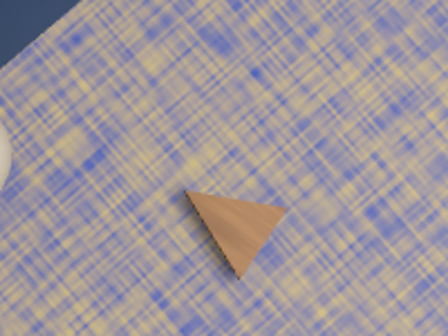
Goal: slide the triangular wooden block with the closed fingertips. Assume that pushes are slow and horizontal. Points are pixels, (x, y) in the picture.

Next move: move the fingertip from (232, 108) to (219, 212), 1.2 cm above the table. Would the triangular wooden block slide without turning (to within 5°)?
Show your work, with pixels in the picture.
In the picture, it goes mostly down.
The center of mass is at (237, 226).
The push's line passes left of the center of mass.
Pushing down, left of the center of mass, turns it counterclockwise.
Answer: No.
